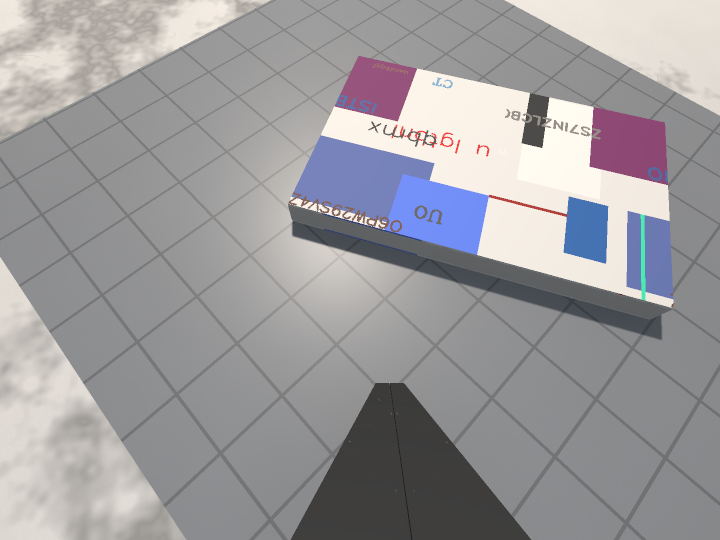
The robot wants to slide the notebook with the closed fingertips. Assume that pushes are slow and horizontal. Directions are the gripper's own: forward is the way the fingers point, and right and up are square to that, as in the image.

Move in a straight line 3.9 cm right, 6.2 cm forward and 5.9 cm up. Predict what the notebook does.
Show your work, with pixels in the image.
The push goes from (388, 398) to (481, 173).
In the image, it goes mostly up.
The center of mass is at (484, 170).
The push's line passes through the center of mass.
Pushing up, through the center of mass, slides it with almost no turn.
Answer: It slides along with almost no turn.
